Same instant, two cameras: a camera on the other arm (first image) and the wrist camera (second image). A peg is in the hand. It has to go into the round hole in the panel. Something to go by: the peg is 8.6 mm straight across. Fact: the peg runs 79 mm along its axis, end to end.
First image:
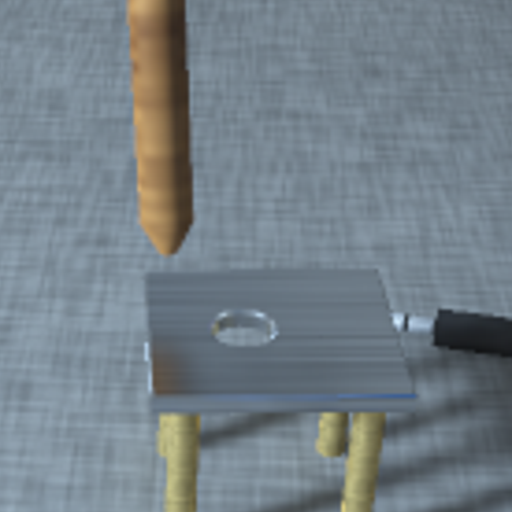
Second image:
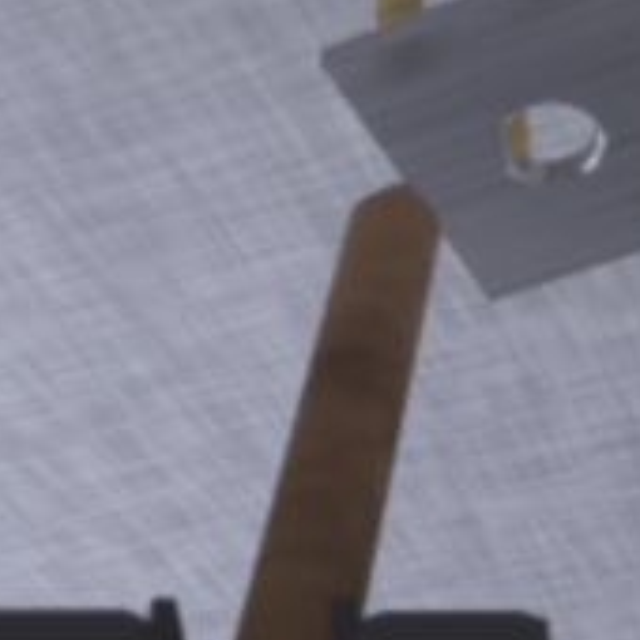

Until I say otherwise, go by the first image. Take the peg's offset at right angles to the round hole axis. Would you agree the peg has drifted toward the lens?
No
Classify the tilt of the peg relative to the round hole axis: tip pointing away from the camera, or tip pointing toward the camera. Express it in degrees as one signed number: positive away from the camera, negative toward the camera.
-10.7
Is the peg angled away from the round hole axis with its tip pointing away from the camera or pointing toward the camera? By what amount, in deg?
Toward, 10.7°
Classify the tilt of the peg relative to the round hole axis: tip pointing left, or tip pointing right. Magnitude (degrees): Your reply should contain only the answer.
Right, 4.4°
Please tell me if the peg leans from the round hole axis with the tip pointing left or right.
Right
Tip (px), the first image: (168, 252)
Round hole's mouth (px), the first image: (243, 328)
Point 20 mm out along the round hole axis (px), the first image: (250, 218)
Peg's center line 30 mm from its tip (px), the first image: (159, 66)
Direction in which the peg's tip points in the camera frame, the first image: [0.08, 0.90, 0.44]
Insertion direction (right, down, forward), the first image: [0.02, 0.80, 0.60]
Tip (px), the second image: (402, 194)
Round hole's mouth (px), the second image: (549, 145)
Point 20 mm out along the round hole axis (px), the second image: (561, 297)
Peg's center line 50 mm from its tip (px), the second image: (304, 607)
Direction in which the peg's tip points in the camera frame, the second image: [0.12, -0.62, 0.77]
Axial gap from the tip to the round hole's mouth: 9 mm
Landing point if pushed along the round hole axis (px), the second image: (402, 127)
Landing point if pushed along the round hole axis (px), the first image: (167, 300)
